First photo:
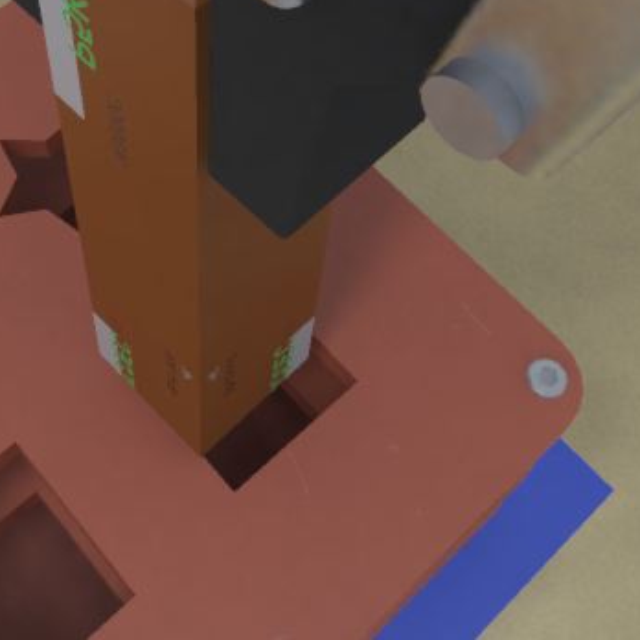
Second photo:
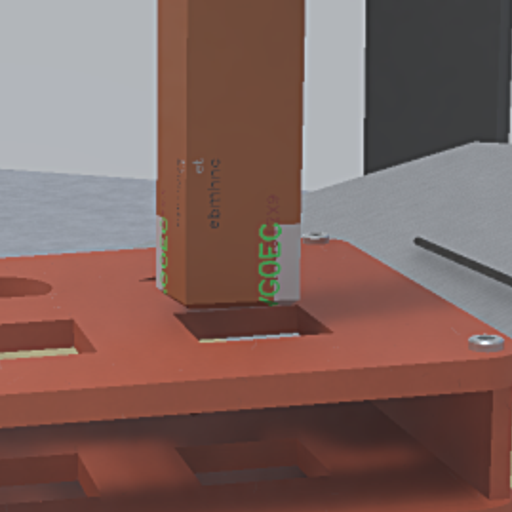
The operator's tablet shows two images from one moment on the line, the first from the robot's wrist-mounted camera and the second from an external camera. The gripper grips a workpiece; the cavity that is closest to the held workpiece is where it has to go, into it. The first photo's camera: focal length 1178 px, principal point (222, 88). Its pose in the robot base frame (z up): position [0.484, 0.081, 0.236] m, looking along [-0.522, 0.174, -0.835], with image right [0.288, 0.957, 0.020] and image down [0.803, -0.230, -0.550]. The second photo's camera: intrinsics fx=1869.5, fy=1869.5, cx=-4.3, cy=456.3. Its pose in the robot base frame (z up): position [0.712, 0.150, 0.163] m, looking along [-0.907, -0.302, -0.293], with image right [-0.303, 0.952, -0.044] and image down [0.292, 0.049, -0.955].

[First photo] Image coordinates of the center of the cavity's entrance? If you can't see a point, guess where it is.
(241, 373)
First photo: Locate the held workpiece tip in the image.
(203, 358)
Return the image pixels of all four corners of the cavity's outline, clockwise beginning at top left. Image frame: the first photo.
(124, 365), (247, 266), (358, 381), (234, 492)
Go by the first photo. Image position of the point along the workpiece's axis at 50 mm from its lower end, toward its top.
(202, 115)
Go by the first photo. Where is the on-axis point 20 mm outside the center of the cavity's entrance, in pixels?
(247, 308)
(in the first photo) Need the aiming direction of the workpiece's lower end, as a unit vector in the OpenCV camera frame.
[-0.01, 0.60, 0.80]
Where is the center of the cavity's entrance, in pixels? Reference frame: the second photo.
(251, 323)
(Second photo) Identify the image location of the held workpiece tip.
(225, 299)
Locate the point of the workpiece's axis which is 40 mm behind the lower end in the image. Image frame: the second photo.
(229, 30)
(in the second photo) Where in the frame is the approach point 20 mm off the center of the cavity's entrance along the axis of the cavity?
(250, 191)
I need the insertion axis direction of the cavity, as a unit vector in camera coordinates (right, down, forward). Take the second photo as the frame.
[0.04, 0.96, 0.29]
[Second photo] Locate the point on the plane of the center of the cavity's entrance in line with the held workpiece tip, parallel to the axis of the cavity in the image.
(226, 319)
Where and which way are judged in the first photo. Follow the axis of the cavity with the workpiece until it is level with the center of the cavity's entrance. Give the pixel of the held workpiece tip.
(203, 368)
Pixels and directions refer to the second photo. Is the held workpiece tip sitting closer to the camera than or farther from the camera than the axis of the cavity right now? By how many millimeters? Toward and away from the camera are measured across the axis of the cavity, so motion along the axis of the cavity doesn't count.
Farther, 3 mm
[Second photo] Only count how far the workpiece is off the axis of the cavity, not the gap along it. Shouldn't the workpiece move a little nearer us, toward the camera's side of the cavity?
Yes
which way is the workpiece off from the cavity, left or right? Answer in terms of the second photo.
left
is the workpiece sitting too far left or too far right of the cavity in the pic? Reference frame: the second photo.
too far left
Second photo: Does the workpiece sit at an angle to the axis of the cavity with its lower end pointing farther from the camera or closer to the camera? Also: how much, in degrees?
Closer, 3°
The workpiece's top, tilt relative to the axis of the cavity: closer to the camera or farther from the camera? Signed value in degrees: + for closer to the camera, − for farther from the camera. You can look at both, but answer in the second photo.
-3
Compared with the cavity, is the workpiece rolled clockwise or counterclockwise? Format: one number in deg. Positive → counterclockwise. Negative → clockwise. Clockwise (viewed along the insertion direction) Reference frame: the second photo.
2
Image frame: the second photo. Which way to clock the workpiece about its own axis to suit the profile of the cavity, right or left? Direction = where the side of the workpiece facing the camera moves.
Left
